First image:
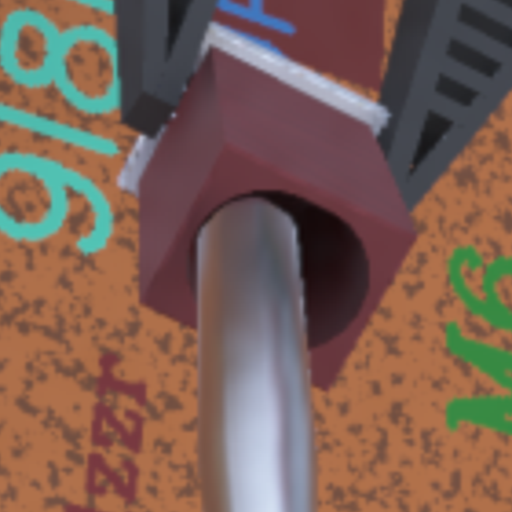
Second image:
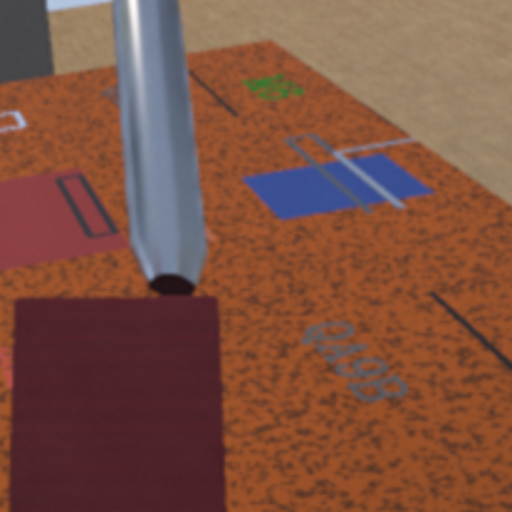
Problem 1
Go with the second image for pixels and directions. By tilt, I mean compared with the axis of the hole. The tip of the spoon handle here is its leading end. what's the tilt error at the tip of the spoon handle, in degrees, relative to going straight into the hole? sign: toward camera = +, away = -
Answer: +9°

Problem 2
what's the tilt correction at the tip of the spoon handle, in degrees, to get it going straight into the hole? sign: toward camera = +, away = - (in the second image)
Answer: -9°

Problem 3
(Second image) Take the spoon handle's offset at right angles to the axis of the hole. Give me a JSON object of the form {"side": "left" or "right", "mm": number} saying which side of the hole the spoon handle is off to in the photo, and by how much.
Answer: {"side": "right", "mm": 5.3}

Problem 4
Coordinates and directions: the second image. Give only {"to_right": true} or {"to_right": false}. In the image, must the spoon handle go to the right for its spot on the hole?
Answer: {"to_right": false}

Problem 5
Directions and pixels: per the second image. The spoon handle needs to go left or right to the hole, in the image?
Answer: Left

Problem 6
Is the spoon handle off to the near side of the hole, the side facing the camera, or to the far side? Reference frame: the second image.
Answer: near

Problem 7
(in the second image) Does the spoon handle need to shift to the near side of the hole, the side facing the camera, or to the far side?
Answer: far

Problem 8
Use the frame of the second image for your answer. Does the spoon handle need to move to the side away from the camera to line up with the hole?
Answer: Yes

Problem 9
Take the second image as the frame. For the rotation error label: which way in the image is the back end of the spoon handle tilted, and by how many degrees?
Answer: Left, 3°

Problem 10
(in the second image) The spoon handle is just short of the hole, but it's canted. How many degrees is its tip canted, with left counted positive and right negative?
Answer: -3°

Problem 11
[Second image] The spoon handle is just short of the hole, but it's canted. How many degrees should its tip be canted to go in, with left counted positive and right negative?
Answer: +3°
